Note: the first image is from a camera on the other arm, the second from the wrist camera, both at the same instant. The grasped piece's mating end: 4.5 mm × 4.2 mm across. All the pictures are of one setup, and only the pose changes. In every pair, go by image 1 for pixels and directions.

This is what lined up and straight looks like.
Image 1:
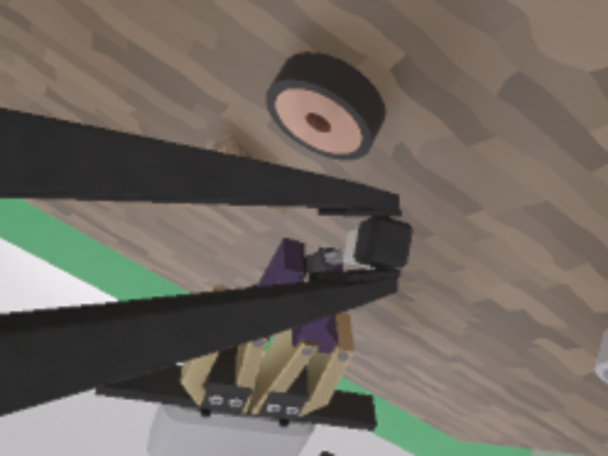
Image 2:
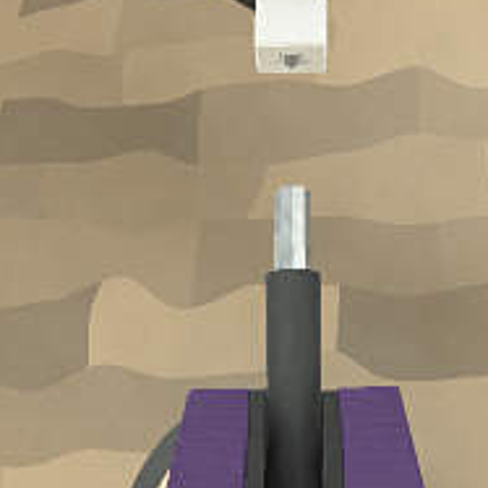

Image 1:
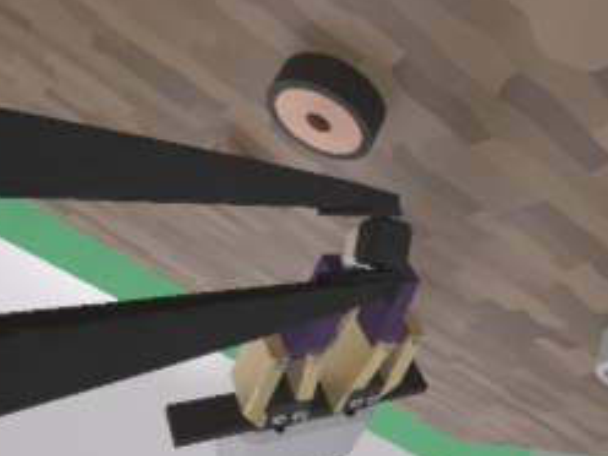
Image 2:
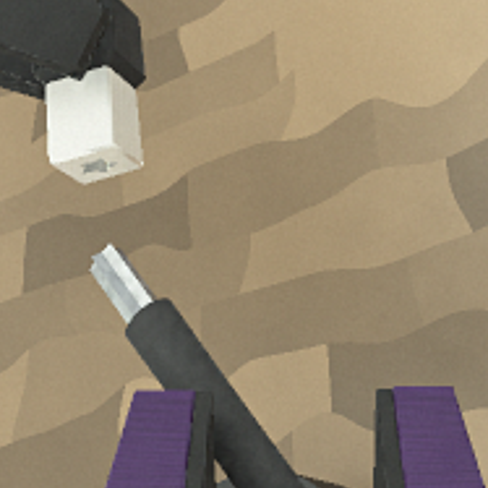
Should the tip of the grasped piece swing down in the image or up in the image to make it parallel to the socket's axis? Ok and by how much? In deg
13° down

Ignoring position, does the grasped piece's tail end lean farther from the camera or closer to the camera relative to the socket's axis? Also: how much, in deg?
27° farther

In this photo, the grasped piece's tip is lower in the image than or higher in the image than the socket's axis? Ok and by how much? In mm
1.1 mm lower
